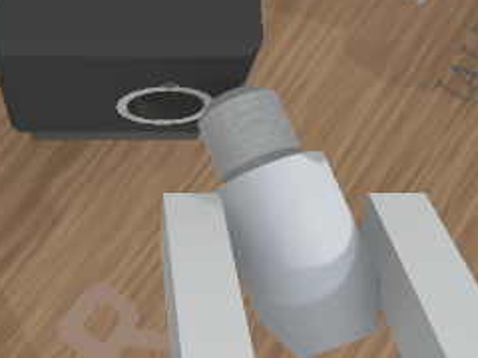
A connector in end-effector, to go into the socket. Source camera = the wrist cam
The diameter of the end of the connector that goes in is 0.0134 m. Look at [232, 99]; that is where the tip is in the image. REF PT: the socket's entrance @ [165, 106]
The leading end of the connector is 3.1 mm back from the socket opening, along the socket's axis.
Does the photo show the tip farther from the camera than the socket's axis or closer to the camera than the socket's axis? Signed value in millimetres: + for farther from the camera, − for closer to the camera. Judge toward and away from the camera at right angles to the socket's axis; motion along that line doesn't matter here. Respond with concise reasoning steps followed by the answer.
Tip at [232, 99], socket at [165, 106]
Gap along the axis ≈ 3.1 mm
Pushed straight in, it lands at [231, 81]
Its miss has a component of 21.4 px closer to the camera
Scale that way ≈ 2.32 px/mm
Offset = 21.4 / 2.32 = 9.2 mm
Answer: -9.2

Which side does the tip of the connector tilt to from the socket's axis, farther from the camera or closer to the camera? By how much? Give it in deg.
4 degrees closer

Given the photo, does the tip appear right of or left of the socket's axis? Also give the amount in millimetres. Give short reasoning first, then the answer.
Tip at [232, 99], socket at [165, 106]
Gap along the axis ≈ 3.1 mm
Pushed straight in, it lands at [231, 81]
Its miss has a component of 66.6 px right
Scale that way ≈ 5.95 px/mm
Offset = 66.6 / 5.95 = 11.2 mm
Answer: 11.2 mm right

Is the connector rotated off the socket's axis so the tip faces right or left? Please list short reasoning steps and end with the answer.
Tip at [232, 99]
30 mm back along its center line: [307, 273]
If it were straight, that would be at [243, 284]
The difference has a component of 66.0 px right
At about 6.8 px/mm, that's 66.0 / 6.8 = 9.7 mm
Its back end leans asin(9.7 / 30) = 19° that way, so its tip points left
Answer: Left
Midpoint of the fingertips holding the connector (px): [287, 214]
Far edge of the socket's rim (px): [167, 120]
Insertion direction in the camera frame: [0.00, -0.94, 0.33]
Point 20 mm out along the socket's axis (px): [168, 216]
